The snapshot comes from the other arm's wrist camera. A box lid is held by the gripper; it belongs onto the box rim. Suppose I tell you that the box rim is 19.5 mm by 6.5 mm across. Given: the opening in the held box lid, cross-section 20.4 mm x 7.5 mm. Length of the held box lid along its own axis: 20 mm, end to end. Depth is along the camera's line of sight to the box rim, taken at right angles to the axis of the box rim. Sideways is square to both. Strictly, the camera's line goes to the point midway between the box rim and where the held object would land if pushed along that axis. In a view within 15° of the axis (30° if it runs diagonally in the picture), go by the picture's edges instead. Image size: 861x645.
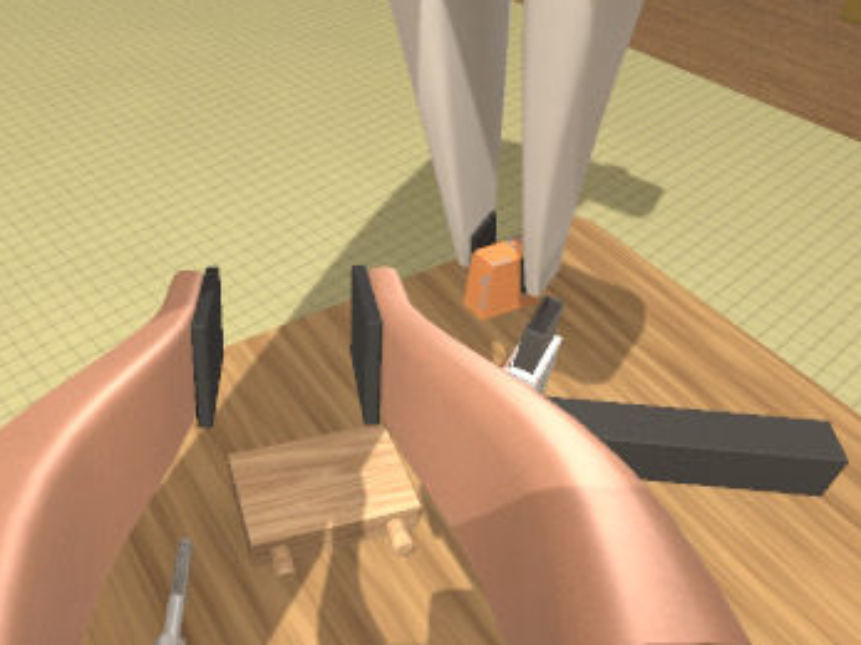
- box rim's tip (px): (544, 315)
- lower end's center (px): (501, 303)
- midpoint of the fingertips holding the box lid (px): (507, 268)
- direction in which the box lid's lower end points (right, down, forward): [-0.02, 0.78, 0.62]
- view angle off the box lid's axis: 55°
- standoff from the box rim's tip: 2.2 mm
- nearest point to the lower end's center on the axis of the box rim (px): (546, 310)
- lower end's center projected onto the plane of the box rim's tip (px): (500, 308)
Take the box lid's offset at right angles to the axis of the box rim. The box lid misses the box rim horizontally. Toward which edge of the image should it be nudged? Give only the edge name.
right
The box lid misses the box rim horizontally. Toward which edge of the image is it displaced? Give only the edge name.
left
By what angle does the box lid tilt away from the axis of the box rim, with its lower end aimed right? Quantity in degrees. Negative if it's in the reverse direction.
+1
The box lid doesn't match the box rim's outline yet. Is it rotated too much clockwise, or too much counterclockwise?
It's rotated too much clockwise.
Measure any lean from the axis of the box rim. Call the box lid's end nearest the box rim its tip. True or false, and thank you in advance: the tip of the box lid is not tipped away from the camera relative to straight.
True
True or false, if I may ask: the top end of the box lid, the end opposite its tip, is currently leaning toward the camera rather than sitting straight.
False
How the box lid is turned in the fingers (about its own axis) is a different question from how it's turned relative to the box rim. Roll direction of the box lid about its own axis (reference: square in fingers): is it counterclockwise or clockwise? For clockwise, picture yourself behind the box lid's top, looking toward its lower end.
clockwise
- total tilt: 5°
